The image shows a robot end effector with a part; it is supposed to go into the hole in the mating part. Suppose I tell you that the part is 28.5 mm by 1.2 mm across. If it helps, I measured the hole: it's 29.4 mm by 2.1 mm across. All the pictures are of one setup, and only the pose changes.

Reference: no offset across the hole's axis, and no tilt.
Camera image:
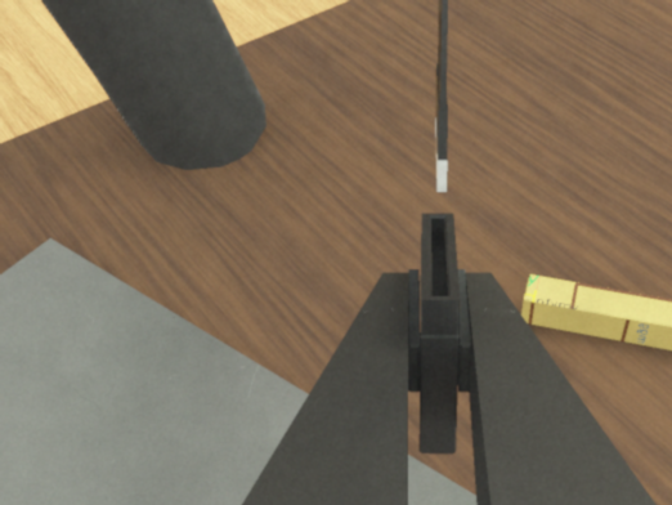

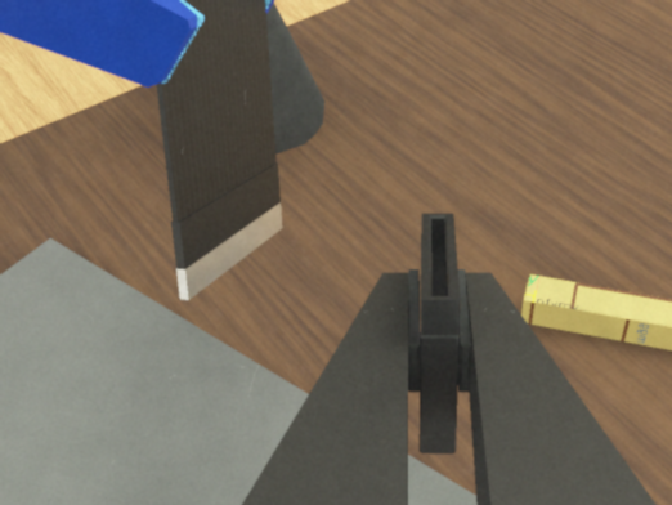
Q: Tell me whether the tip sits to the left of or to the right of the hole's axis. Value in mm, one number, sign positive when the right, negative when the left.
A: -28

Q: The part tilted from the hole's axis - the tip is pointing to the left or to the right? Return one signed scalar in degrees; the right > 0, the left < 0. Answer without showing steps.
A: 0.4

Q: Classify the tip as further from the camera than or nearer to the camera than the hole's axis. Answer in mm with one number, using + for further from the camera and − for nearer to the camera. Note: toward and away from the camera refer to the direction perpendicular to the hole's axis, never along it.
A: -4

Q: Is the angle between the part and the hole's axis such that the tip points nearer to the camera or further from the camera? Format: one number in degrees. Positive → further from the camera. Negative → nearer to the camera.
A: -2.3
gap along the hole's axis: 1 mm

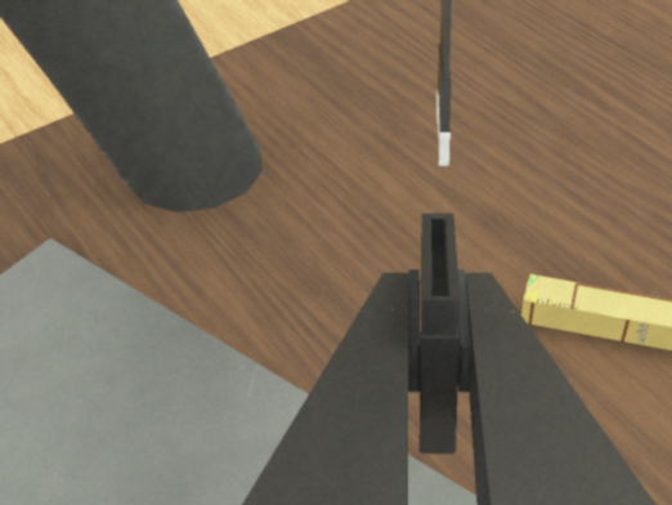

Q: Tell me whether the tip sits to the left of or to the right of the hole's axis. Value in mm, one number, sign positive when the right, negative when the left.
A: 0

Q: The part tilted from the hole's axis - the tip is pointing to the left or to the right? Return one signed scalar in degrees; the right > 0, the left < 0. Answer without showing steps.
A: -0.5

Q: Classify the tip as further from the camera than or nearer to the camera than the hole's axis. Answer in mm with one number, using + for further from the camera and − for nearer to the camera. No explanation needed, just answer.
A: 0

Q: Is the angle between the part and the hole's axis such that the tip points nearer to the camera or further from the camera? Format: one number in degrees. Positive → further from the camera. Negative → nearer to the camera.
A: -0.9
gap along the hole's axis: 17 mm

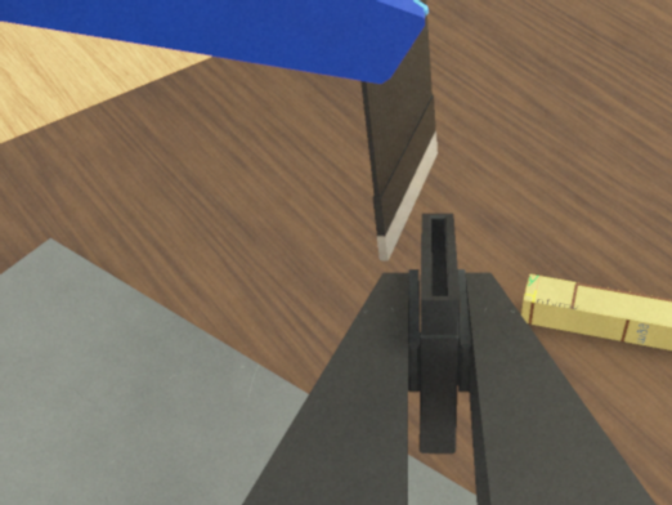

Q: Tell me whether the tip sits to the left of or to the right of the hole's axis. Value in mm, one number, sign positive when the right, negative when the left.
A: -4

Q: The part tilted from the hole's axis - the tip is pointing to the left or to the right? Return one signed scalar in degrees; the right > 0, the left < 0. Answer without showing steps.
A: 4.0

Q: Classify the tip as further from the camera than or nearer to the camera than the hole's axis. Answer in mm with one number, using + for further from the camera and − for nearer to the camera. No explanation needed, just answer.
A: 5

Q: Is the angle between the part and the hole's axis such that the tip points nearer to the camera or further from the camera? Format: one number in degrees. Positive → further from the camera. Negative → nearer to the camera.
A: 13.9
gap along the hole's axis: 6 mm

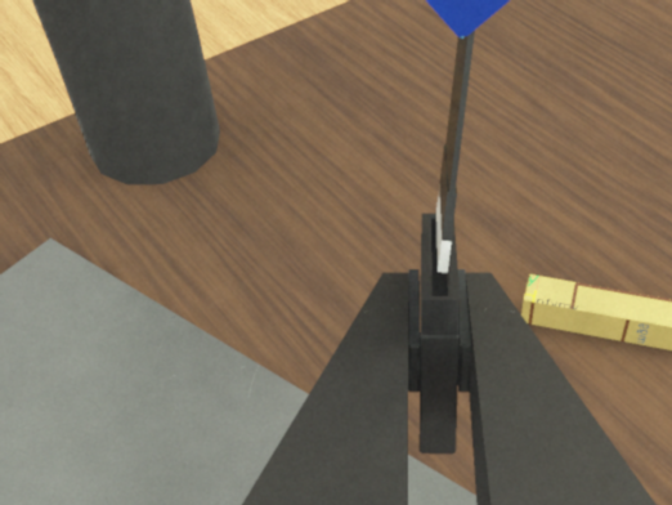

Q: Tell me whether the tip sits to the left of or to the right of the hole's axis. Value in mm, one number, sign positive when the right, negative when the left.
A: 0

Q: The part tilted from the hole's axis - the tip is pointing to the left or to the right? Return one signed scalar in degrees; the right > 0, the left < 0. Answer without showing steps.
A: -5.5

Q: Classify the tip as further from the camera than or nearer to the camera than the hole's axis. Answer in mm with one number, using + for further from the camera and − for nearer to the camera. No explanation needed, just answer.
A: -5

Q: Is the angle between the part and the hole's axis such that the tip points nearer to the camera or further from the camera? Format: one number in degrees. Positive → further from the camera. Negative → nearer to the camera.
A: -4.6
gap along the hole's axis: 4 mm

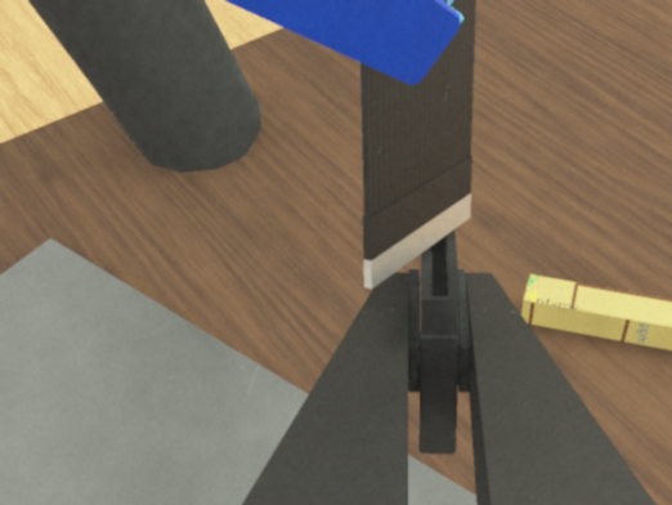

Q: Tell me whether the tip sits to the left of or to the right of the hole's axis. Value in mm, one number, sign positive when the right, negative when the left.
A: -2

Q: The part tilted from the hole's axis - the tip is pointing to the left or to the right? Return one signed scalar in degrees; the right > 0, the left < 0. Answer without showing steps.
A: 0.0

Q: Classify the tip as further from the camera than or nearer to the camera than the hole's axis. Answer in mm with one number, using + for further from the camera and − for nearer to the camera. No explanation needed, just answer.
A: -1

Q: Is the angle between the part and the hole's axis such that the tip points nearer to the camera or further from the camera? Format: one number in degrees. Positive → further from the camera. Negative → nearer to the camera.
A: 1.8
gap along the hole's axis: 1 mm

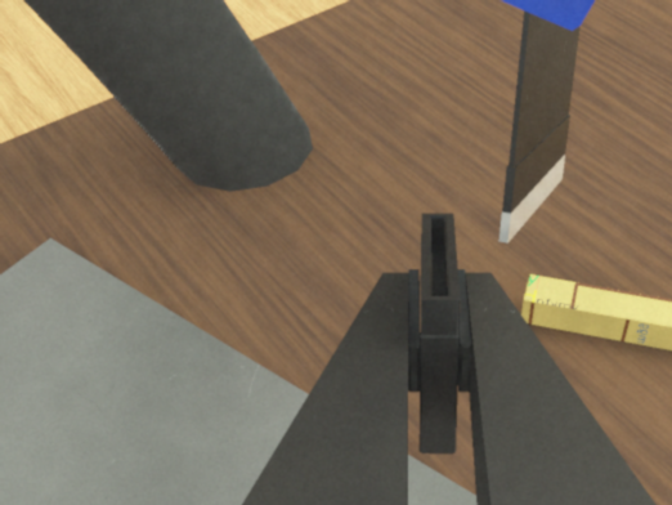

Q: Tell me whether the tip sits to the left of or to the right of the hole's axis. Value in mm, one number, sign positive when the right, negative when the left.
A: 13

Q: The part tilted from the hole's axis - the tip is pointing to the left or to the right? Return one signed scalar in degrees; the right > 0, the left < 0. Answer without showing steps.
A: -2.7

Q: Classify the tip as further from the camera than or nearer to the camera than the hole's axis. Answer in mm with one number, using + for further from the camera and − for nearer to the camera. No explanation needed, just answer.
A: 1

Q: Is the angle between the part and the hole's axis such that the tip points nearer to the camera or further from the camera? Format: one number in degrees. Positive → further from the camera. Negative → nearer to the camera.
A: 0.8
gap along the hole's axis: 7 mm

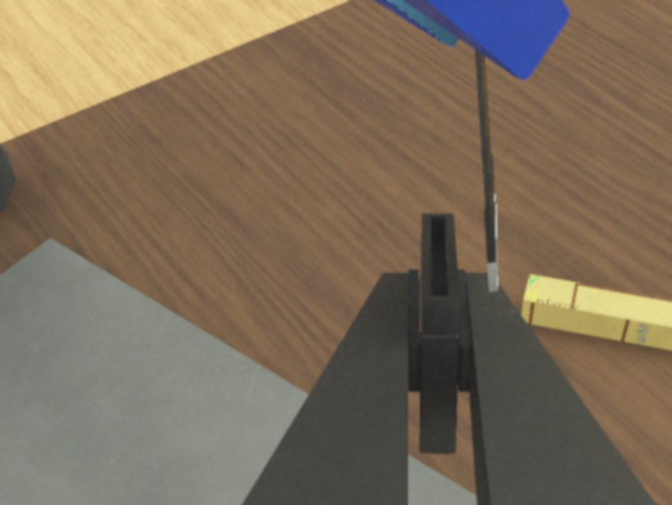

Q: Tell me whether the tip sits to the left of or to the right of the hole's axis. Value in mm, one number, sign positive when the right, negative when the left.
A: 8

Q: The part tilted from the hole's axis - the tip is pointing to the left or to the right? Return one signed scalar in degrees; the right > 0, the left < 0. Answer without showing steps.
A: 5.8

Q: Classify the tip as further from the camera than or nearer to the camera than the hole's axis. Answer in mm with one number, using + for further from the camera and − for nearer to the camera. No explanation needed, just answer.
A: 1
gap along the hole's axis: 0 mm
